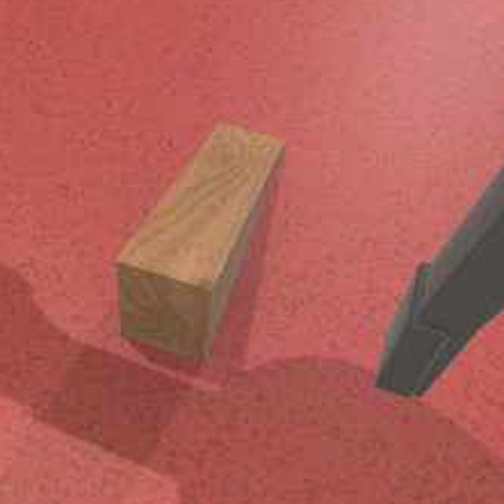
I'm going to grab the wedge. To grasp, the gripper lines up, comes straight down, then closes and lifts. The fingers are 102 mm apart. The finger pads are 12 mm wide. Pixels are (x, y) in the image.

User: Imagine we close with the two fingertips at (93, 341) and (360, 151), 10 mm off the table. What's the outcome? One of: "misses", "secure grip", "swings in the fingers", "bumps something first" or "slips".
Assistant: secure grip
